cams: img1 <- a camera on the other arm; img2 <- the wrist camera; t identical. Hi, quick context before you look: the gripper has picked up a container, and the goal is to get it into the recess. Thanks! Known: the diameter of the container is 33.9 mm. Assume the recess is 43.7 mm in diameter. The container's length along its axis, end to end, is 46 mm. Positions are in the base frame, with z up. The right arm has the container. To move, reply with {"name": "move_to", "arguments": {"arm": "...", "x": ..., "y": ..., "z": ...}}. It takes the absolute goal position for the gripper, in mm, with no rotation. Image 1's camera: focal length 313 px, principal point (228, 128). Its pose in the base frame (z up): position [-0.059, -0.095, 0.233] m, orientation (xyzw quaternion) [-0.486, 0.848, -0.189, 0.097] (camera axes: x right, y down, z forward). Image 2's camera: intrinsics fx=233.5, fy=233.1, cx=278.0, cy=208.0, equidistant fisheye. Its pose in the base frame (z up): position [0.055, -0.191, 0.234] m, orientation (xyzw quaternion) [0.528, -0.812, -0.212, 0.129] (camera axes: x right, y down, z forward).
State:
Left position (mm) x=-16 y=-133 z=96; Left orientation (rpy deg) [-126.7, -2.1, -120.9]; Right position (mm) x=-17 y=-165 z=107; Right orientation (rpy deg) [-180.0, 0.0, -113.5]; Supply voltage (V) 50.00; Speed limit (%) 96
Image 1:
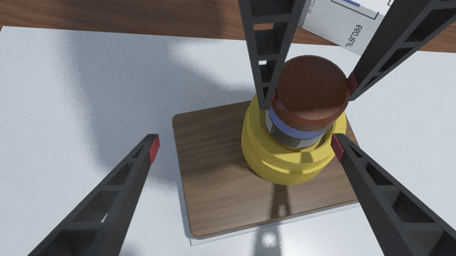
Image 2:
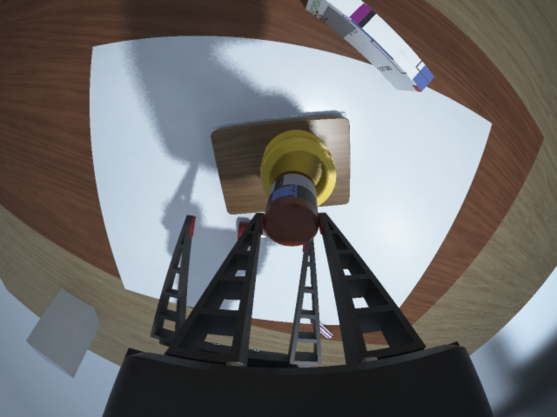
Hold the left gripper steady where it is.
{"name": "move_to", "arguments": {"arm": "left", "x": -16, "y": -133, "z": 96}}

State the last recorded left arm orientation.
[-126.7, -2.1, -120.9]

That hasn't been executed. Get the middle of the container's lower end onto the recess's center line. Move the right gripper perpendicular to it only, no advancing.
{"name": "move_to", "arguments": {"arm": "right", "x": -13, "y": -172, "z": 107}}
